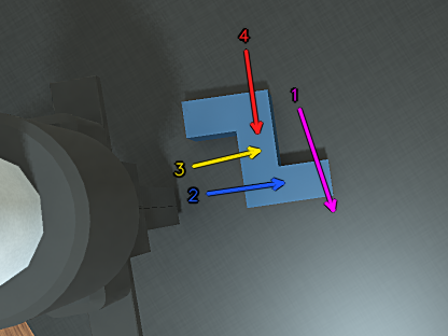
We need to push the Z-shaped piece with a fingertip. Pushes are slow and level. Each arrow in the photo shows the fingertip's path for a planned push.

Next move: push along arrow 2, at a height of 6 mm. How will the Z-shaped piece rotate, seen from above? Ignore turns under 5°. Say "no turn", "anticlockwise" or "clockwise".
anticlockwise

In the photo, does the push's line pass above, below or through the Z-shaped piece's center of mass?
Below it

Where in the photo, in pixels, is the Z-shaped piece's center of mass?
(259, 150)

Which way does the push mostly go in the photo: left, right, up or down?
right
